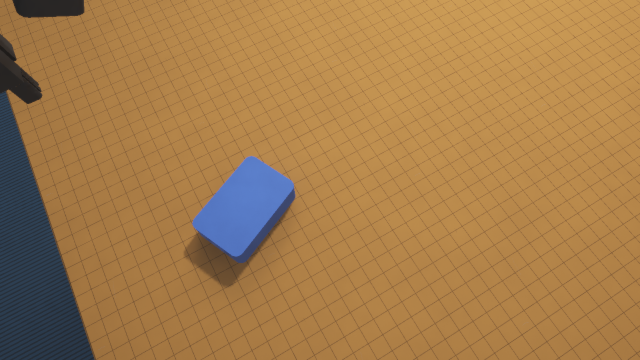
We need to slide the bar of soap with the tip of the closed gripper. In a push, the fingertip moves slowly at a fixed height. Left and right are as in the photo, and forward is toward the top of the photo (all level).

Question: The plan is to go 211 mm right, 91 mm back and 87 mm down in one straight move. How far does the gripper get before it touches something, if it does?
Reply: About 209 mm
